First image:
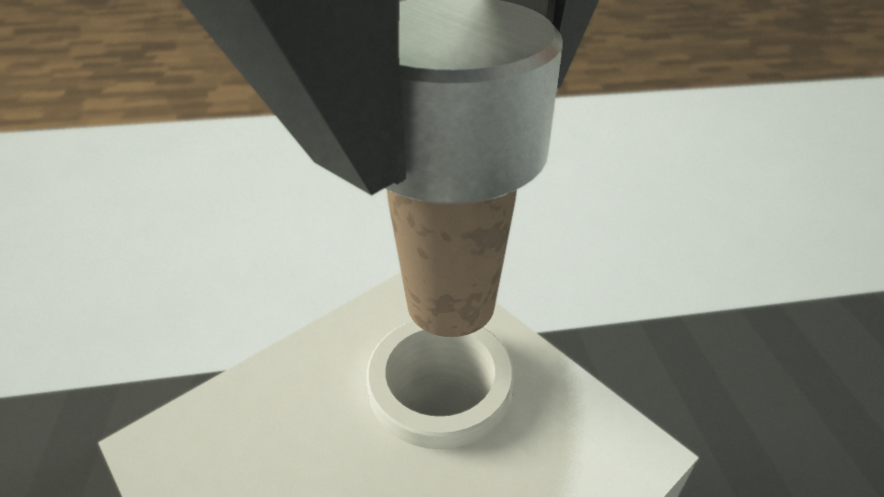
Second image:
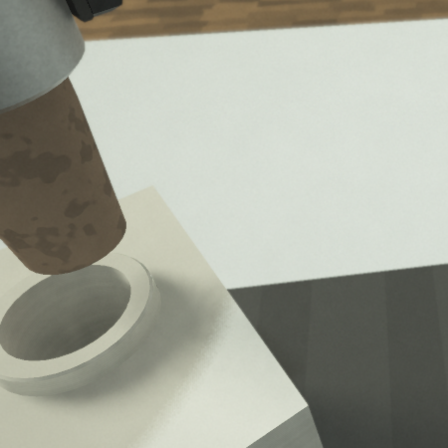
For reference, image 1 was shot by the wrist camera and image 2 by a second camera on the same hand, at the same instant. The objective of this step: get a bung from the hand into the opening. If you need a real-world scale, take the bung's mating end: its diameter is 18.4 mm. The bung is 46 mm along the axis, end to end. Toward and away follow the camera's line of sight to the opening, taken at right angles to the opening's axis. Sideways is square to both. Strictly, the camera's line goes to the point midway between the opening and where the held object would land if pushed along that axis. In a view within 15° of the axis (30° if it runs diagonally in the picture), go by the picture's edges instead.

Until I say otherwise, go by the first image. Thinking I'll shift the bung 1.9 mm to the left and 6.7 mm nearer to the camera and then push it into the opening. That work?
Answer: Yes. It's already straight, so go ahead.
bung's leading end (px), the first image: (451, 303)
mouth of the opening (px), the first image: (440, 368)
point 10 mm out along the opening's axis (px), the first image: (439, 329)
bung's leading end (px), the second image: (75, 238)
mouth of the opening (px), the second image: (66, 309)
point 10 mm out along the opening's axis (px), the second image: (37, 266)
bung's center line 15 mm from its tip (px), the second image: (29, 164)
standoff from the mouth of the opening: 9.0 mm
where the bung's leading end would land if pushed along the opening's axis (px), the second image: (98, 276)
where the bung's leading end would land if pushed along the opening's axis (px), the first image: (451, 338)
